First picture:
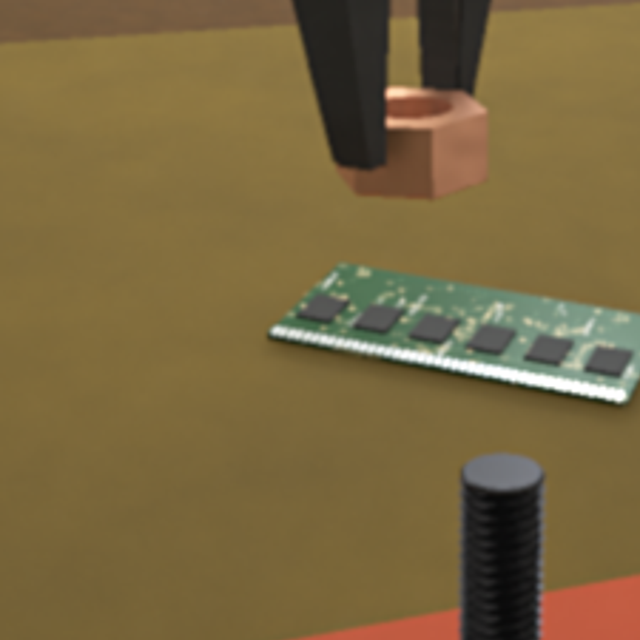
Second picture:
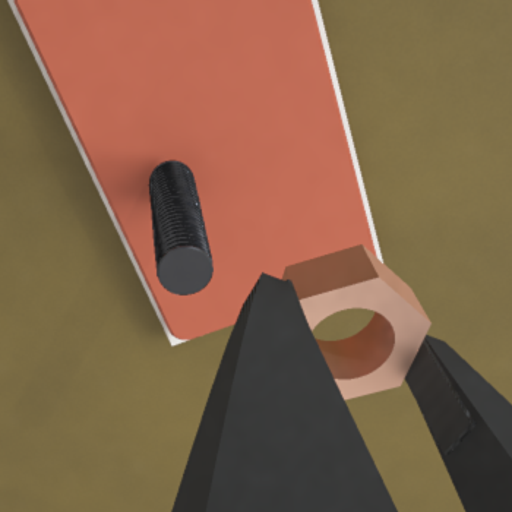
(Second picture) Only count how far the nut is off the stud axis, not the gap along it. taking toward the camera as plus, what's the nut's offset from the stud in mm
+6.7 mm

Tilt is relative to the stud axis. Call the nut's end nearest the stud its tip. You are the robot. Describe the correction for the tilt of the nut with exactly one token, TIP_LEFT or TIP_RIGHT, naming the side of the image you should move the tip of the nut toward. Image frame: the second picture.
TIP_LEFT

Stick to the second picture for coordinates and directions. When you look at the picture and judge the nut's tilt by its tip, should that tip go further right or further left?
The tip should go further left.

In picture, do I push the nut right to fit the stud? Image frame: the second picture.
No

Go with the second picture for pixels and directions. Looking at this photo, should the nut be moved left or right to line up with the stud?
It should be moved left.

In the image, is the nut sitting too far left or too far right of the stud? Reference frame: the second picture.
Right
